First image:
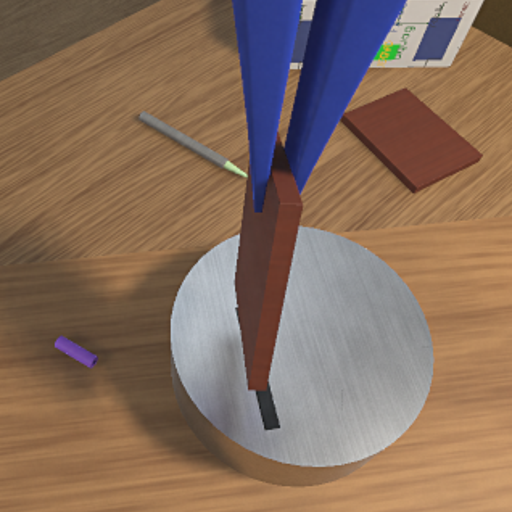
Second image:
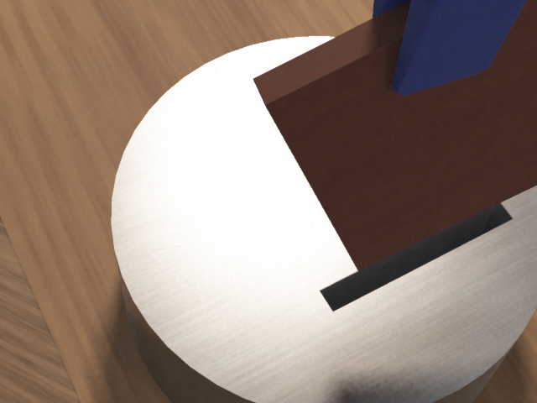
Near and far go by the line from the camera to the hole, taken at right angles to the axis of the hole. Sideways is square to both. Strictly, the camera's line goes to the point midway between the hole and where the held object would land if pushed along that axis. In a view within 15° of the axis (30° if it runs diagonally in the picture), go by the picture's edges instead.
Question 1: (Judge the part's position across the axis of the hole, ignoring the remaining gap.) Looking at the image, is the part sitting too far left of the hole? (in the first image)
Yes
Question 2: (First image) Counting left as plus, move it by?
-6.8 mm
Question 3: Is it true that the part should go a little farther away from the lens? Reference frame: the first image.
Yes
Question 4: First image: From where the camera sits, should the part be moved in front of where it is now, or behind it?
behind
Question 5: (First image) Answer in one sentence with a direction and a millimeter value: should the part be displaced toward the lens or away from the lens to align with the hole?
It should be displaced 3.3 mm away from the lens.
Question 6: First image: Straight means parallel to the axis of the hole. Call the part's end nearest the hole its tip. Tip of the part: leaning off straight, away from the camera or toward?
Toward
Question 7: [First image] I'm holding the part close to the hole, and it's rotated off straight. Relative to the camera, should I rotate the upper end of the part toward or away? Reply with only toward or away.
toward
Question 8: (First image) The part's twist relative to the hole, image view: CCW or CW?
CW
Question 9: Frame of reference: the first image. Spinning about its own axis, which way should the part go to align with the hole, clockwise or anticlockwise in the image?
It should go anticlockwise.
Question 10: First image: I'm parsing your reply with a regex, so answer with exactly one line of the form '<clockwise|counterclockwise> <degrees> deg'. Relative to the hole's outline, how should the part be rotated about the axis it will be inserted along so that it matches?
counterclockwise 9 deg
